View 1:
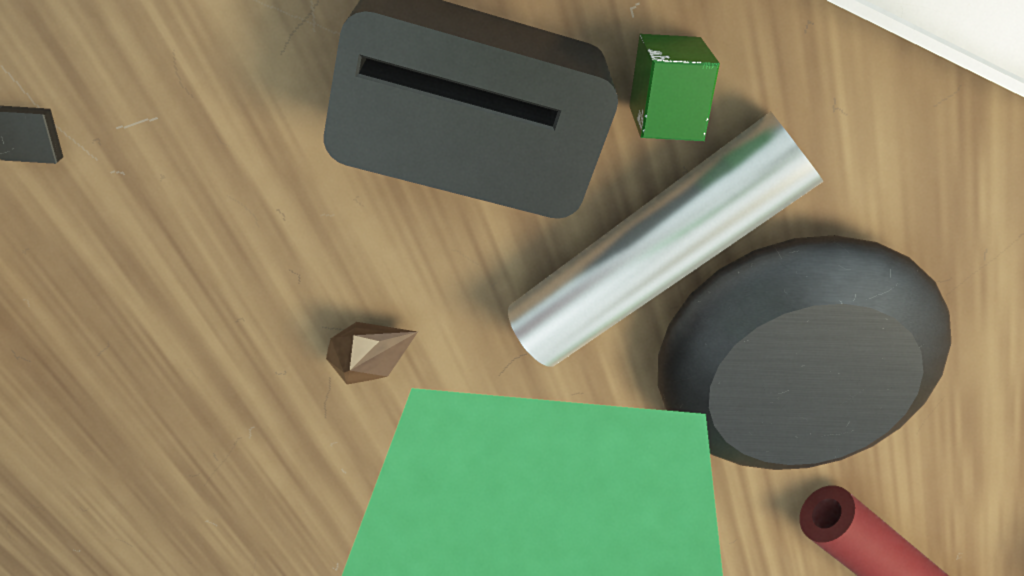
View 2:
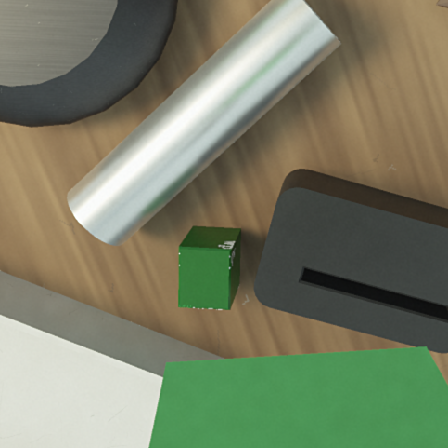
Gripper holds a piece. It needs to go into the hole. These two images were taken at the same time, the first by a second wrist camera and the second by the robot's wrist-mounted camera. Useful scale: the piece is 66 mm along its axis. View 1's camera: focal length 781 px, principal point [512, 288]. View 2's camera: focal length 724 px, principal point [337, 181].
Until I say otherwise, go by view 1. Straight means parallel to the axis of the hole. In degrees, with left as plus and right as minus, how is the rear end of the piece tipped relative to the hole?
+8°

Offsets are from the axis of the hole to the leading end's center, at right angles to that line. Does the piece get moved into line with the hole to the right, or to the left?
left

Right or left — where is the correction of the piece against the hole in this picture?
Left

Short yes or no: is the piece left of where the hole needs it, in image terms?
No

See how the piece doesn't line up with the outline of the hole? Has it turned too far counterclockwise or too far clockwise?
counterclockwise

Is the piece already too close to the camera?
No

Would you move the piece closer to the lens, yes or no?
Yes

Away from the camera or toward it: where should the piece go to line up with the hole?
Toward it
